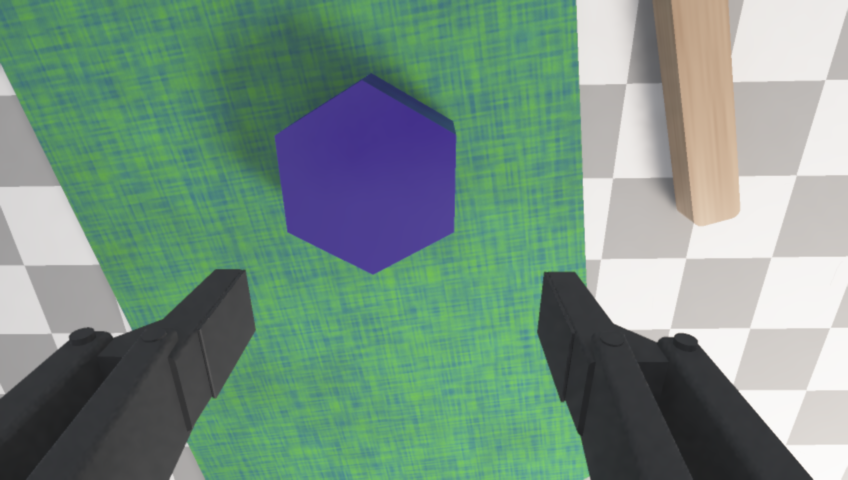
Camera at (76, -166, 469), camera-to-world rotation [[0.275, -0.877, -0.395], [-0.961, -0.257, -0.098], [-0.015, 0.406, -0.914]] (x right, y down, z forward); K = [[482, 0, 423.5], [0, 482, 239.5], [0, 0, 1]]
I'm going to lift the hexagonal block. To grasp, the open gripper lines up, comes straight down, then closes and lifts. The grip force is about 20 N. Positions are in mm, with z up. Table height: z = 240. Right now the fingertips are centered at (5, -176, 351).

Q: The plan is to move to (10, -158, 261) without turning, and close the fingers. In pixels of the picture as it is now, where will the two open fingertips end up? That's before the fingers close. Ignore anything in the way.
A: (282, 175) and (465, 175)

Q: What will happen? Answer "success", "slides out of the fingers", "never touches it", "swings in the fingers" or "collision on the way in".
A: success
